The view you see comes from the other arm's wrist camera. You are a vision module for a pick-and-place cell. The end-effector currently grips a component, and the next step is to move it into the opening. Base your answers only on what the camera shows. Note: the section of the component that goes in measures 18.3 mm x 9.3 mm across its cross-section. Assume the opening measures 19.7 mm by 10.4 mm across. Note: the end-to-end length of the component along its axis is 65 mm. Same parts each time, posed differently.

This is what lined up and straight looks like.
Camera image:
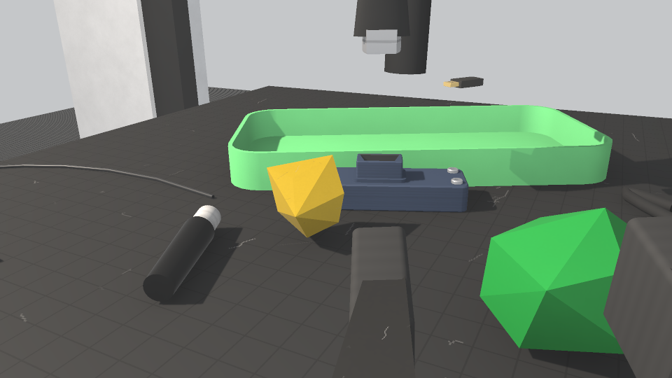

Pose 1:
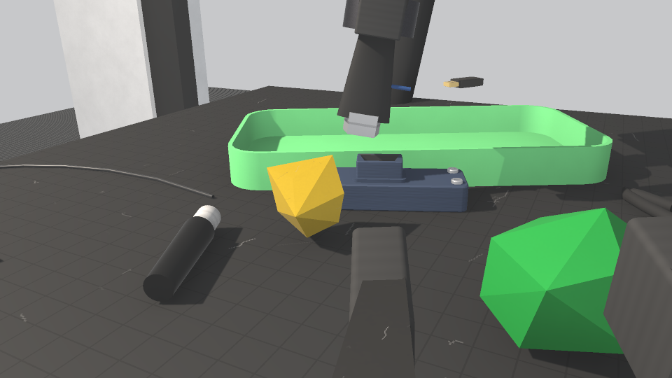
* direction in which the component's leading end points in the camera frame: [-0.15, 0.94, 0.30]
